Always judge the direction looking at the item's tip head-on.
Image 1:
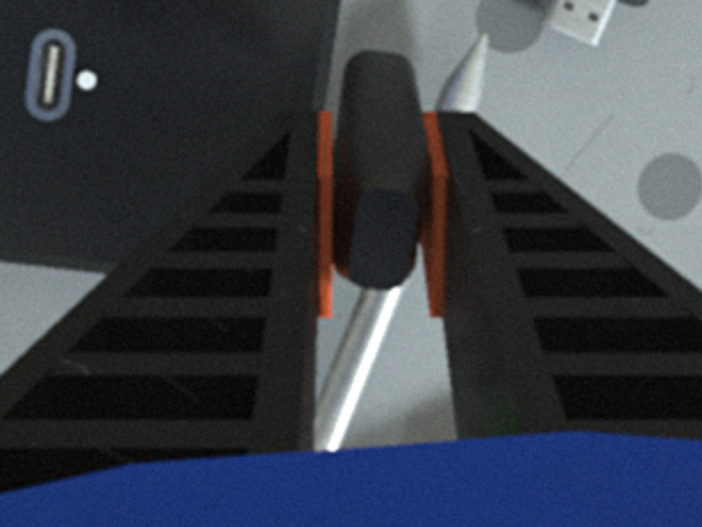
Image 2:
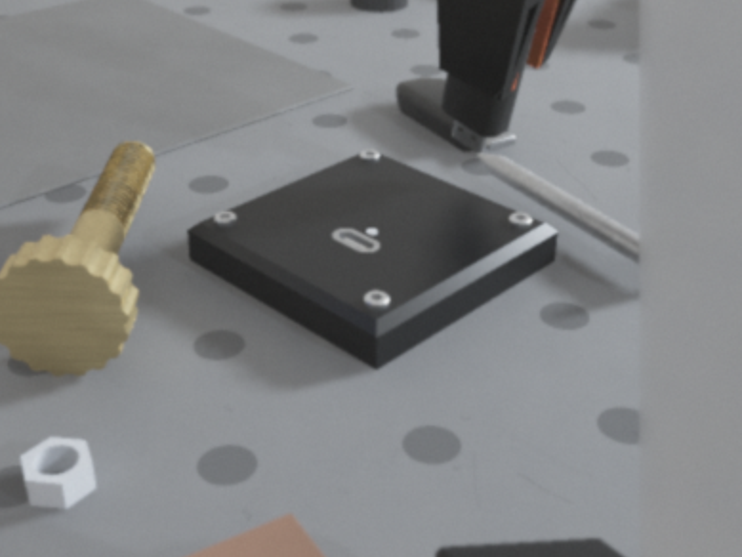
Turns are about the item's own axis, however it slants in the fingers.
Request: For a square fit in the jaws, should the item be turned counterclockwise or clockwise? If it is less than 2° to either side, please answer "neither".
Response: clockwise

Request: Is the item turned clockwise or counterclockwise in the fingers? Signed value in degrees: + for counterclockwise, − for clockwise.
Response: 7.2
